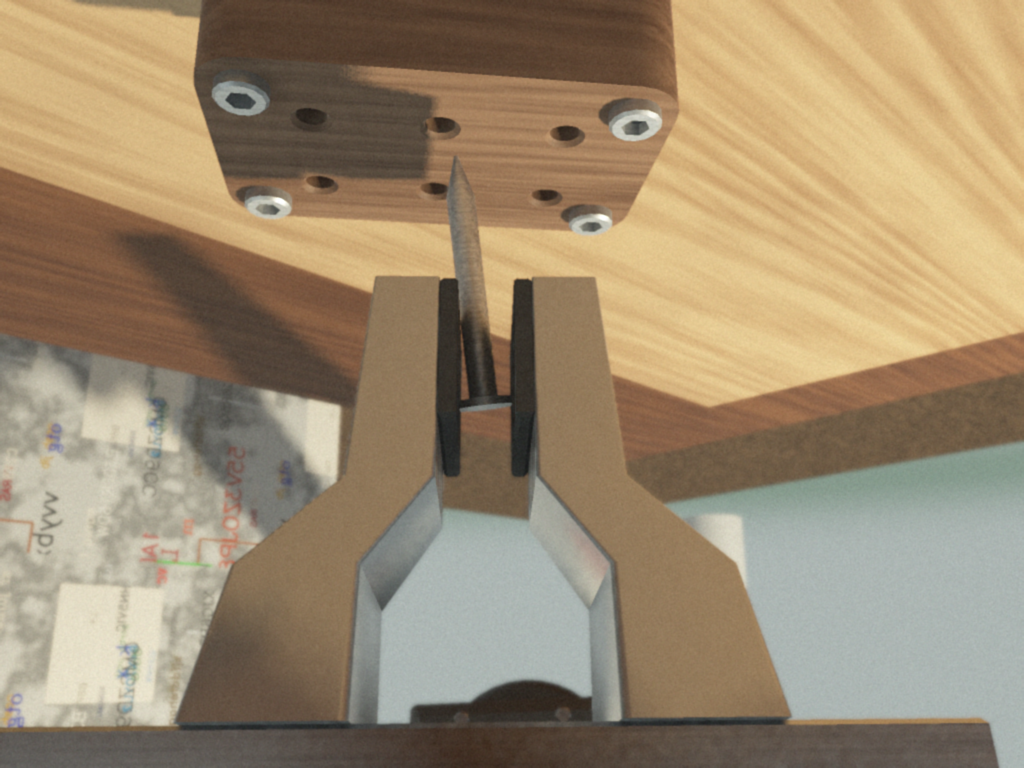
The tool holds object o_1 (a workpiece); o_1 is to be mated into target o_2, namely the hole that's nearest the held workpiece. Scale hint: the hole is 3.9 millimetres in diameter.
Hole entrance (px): (440, 128)
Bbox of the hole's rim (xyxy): [424, 119, 455, 137]
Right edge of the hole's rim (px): (455, 129)
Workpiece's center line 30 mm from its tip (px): (483, 393)
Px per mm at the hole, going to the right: 8.0
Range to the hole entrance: 12.0 cm
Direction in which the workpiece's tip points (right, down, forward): [-0.12, -0.99, 0.10]
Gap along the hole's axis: 3 mm
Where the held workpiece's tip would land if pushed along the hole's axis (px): (456, 132)
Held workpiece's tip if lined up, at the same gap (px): (439, 152)
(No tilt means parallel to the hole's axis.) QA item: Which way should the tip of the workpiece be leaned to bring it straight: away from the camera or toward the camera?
The tip should be leaned 11° away from the camera.
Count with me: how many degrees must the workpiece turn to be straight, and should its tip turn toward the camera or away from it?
11 degrees, away from the camera.
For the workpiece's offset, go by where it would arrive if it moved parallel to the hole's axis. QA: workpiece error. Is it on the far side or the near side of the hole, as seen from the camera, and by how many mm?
Far side, 1 mm
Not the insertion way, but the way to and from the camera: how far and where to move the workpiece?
1 mm closer to the camera
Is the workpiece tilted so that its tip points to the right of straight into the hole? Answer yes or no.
no
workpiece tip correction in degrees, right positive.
7
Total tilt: 13 degrees
